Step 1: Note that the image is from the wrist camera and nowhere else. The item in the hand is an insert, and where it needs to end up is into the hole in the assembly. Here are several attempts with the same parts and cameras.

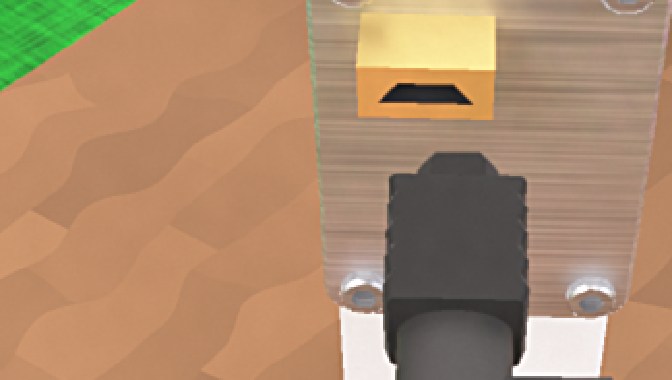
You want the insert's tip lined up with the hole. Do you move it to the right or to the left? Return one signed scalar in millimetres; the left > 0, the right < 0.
3.8

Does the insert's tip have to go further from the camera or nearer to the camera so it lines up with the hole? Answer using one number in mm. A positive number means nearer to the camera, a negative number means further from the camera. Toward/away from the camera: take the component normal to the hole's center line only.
-0.3

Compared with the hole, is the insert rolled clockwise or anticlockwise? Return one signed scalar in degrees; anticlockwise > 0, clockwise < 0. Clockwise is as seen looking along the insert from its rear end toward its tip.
0.3

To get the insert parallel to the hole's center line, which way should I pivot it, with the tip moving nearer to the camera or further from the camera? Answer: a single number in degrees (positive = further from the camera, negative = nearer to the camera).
0.0
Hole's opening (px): [425, 93]
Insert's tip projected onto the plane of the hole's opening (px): [459, 93]
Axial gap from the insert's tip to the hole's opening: 10.9 mm

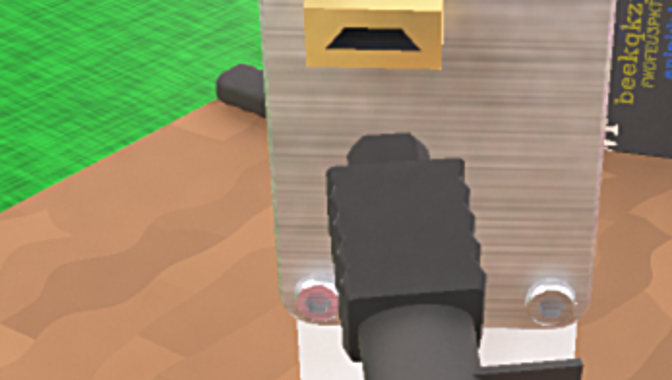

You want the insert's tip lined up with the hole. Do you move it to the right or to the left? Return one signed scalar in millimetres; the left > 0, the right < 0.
2.6

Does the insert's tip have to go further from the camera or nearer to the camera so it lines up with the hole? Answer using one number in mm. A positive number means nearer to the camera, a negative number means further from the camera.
3.9

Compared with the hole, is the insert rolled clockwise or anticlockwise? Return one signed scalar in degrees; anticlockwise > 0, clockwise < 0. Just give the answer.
0.0

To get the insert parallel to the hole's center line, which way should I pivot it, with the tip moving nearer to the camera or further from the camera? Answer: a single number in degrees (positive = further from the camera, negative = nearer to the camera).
14.3
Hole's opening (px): [373, 39]
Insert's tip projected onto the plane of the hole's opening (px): [392, 74]
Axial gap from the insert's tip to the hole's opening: 15.2 mm

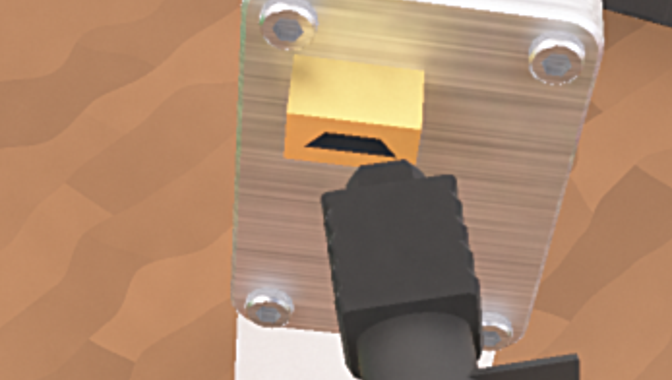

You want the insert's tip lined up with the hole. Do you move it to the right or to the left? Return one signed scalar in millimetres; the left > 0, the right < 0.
3.7

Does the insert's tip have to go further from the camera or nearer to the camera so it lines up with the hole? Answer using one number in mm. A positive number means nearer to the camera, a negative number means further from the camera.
-6.5

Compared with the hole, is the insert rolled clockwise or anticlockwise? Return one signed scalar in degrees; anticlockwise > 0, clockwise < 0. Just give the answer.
11.7

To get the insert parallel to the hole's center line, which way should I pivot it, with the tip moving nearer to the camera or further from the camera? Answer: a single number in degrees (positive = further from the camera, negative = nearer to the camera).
-5.5
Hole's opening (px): [351, 143]
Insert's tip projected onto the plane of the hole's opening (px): [387, 103]
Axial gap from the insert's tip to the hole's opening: 10.0 mm

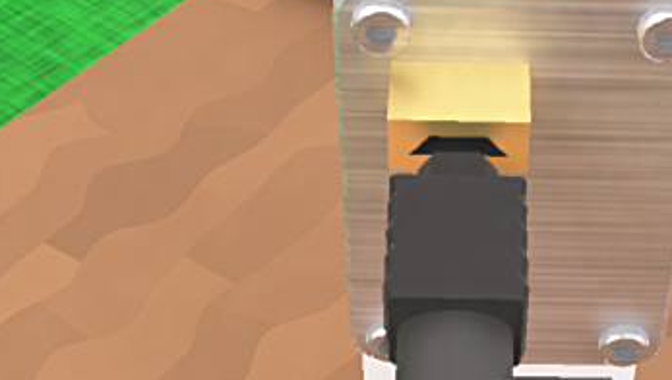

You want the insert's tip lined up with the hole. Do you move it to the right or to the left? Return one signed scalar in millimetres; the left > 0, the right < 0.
0.0

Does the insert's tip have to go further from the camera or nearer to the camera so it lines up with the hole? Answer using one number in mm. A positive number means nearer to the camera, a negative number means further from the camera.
0.0

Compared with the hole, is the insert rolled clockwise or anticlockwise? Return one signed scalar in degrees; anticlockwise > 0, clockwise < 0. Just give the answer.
0.0

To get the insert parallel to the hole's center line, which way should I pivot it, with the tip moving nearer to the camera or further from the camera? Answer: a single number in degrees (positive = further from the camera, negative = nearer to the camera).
0.0
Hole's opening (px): [458, 146]
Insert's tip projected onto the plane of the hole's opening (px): [458, 146]
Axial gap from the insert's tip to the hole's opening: 1.8 mm

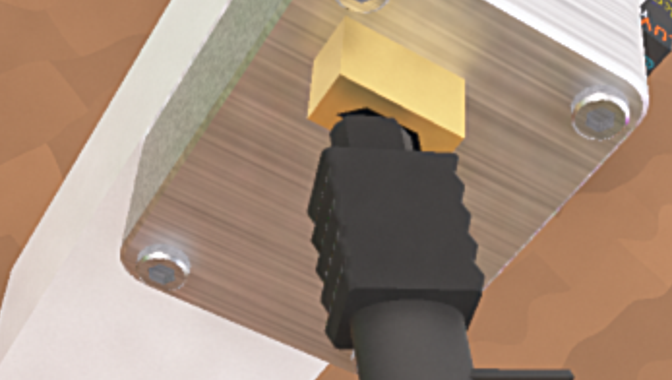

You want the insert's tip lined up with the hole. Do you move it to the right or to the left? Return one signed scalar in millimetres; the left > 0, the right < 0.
-1.7

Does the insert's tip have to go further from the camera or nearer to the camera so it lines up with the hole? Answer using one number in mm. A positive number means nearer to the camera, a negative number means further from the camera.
-2.3

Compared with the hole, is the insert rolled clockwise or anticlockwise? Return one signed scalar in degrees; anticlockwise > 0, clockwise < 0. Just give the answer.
19.2

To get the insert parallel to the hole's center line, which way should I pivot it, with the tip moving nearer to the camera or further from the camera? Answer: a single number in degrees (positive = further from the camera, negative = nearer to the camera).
6.7
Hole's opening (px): [386, 128]
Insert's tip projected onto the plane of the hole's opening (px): [370, 110]
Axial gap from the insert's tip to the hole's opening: 1.7 mm

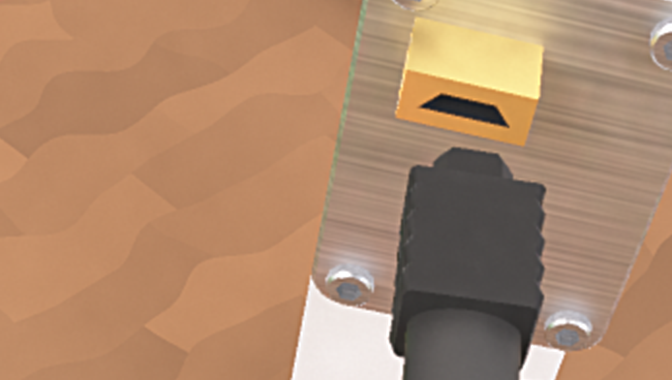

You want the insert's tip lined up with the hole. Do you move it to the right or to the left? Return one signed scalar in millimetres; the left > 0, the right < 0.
1.6

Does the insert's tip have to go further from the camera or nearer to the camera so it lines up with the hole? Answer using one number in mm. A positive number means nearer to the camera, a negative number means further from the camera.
-3.4

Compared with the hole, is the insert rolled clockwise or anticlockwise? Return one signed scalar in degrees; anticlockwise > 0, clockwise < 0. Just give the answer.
3.0

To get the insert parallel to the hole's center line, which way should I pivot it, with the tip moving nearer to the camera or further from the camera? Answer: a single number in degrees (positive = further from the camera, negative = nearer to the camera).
0.8
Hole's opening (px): [466, 108]
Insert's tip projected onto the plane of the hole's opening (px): [483, 86]
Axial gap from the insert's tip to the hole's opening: 11.8 mm
